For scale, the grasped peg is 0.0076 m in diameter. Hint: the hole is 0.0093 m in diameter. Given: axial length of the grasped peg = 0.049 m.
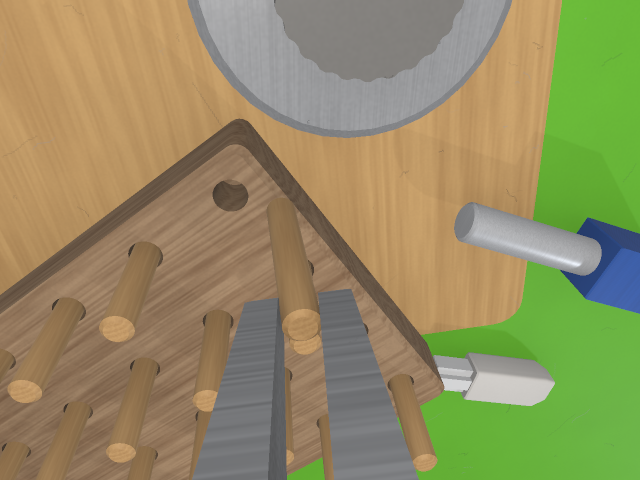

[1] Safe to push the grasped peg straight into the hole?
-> Not yet. Tilt the grasped peg's back end 3° left, pivoting on its tip. Shift the grasped peg 13.2 mm left and 2.5 mm towards the camera. Then slide it straight in.
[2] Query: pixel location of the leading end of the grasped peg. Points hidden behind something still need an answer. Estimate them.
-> (280,208)
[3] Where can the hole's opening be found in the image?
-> (230,195)
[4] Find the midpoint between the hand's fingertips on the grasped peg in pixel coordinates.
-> (300,307)
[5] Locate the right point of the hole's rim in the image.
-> (248,196)
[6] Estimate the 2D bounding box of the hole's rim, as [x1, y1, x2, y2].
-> [212, 179, 248, 211]
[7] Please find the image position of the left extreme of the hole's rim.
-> (212,194)
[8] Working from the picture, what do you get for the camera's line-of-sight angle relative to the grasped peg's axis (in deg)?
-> 27°
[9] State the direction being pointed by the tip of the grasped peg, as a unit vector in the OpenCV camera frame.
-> [-0.15, -0.50, 0.85]
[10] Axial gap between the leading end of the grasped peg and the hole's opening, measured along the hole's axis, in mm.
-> 1.2 mm
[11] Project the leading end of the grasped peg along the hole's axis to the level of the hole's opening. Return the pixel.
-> (280,206)
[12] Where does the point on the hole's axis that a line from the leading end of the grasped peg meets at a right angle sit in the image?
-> (230,197)
